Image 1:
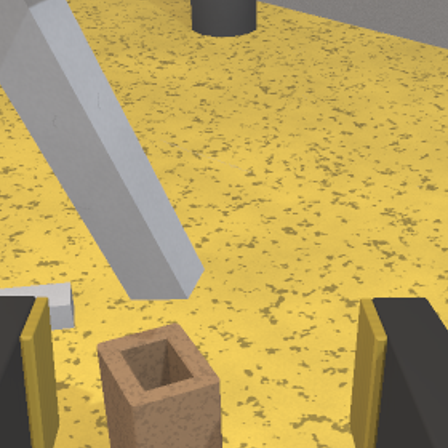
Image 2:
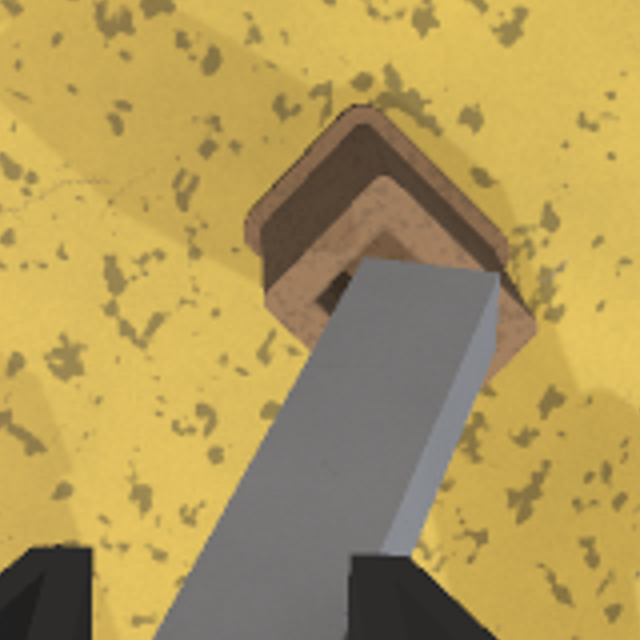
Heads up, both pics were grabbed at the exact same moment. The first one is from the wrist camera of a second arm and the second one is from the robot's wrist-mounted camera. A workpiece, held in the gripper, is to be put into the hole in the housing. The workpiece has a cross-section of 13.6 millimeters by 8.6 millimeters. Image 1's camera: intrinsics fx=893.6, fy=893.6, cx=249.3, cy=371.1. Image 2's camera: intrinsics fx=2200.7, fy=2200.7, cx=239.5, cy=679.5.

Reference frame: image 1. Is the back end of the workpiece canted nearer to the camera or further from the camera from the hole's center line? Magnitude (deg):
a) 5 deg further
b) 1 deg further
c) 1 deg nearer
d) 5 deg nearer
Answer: d
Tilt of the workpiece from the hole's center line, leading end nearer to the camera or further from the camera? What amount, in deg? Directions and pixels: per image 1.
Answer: 5 deg further
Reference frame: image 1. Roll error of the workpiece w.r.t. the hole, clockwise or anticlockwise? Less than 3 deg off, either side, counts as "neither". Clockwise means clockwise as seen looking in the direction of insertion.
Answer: Anticlockwise
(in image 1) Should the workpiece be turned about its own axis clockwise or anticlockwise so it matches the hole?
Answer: Clockwise
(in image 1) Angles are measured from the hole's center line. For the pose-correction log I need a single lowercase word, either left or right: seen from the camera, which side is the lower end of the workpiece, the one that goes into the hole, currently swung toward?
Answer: right
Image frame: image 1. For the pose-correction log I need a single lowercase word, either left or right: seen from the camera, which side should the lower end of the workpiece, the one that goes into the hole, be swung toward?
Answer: left
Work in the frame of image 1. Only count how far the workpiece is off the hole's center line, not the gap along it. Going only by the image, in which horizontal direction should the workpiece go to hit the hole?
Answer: Leftward
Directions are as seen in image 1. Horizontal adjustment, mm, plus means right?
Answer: -3.6 mm
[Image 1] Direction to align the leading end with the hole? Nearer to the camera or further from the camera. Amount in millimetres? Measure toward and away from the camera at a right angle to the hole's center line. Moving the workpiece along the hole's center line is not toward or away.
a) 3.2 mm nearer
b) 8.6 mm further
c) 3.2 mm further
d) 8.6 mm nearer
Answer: a
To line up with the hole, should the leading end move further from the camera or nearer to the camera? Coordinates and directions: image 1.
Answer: Nearer
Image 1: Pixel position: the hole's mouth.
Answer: x=156, y=362
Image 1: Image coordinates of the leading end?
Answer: x=167, y=284
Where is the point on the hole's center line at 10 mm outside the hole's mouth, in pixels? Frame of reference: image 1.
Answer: x=152, y=321
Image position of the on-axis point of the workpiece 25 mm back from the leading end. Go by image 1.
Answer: x=110, y=183
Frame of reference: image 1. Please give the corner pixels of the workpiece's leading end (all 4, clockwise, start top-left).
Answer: x=148, y=271, x=204, y=269, x=187, y=299, x=131, y=300
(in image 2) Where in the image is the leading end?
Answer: x=429, y=304
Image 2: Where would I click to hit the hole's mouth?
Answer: x=401, y=315
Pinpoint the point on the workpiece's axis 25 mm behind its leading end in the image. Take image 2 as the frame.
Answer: x=373, y=423
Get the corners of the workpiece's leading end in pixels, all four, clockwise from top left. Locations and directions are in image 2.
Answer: x=364, y=256, x=500, y=272, x=494, y=351, x=361, y=335
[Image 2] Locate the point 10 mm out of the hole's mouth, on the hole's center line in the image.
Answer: x=407, y=335
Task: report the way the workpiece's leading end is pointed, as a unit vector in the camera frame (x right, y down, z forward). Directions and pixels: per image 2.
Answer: [0.27, -0.56, 0.78]
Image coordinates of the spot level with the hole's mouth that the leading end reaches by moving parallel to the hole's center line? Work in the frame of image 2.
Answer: x=417, y=272
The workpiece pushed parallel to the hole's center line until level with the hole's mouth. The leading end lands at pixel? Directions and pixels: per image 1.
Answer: x=172, y=352
